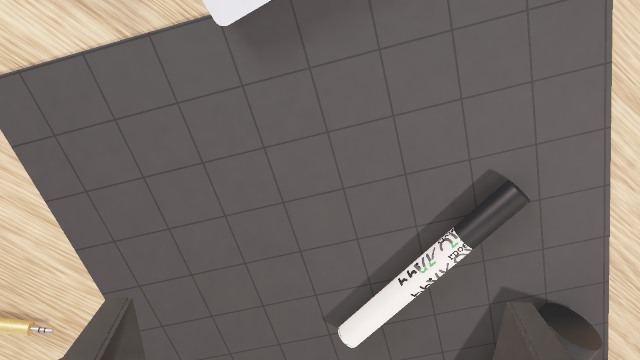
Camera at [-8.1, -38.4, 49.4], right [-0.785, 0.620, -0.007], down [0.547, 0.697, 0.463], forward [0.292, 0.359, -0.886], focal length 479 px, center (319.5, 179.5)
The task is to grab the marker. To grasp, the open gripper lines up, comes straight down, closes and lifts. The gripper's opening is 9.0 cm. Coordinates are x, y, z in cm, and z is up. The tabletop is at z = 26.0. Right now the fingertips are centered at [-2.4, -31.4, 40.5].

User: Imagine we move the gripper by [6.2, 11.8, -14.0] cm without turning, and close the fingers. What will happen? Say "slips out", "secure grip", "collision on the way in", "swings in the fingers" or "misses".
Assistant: secure grip

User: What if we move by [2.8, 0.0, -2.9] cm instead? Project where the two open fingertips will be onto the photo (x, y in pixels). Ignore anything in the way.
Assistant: [112, 305] and [391, 308]

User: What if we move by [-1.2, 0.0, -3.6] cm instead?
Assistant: [206, 228] and [495, 231]

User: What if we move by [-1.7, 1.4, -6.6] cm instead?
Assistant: [258, 201] and [499, 204]

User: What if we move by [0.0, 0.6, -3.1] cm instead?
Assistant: [187, 268] and [474, 272]

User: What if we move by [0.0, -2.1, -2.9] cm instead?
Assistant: [120, 216] and [431, 220]

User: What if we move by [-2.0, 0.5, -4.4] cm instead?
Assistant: [240, 211] and [518, 215]

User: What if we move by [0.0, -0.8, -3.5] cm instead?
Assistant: [158, 233] and [449, 237]
